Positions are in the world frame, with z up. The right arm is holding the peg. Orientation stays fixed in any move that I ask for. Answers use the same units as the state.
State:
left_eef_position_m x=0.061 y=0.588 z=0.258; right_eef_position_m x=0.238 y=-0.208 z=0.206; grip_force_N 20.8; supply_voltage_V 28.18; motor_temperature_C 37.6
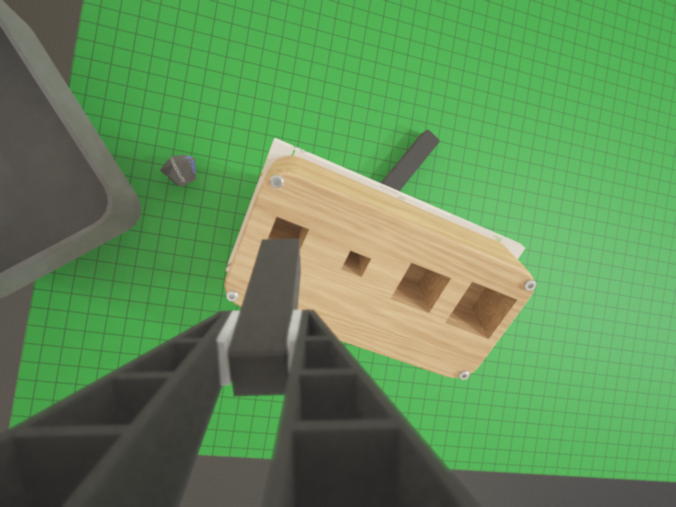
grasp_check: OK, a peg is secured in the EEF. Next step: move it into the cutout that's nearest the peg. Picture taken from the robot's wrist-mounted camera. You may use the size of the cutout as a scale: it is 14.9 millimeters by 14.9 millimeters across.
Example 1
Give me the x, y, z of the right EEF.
x=0.238 y=-0.208 z=0.206
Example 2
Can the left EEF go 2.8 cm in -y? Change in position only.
x=0.000 y=-0.028 z=0.000
